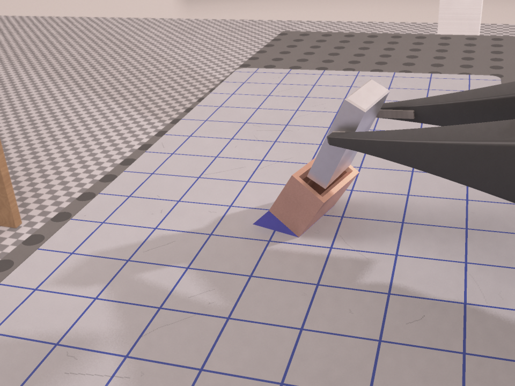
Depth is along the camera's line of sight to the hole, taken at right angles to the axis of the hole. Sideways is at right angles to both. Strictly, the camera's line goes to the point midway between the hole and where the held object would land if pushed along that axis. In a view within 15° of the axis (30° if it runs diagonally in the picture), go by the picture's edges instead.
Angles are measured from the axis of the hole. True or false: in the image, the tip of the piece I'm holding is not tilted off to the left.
True
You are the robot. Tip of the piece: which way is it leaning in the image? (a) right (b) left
a
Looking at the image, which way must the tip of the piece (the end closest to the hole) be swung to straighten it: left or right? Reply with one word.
left
